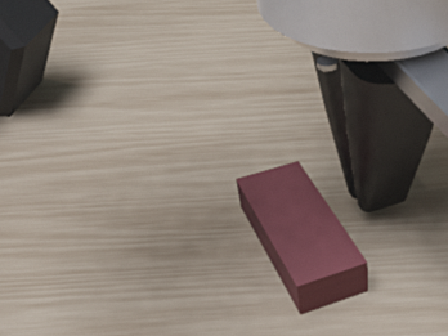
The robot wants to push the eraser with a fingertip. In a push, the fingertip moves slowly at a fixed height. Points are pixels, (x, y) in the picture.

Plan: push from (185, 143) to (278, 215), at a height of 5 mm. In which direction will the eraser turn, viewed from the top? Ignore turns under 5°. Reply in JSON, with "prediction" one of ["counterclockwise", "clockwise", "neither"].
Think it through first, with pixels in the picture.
In the picture, it goes mostly right.
The center of mass is at (299, 232).
The push's line passes through the center of mass.
Pushing right, through the center of mass, slides it with almost no turn.
Answer: {"prediction": "neither"}
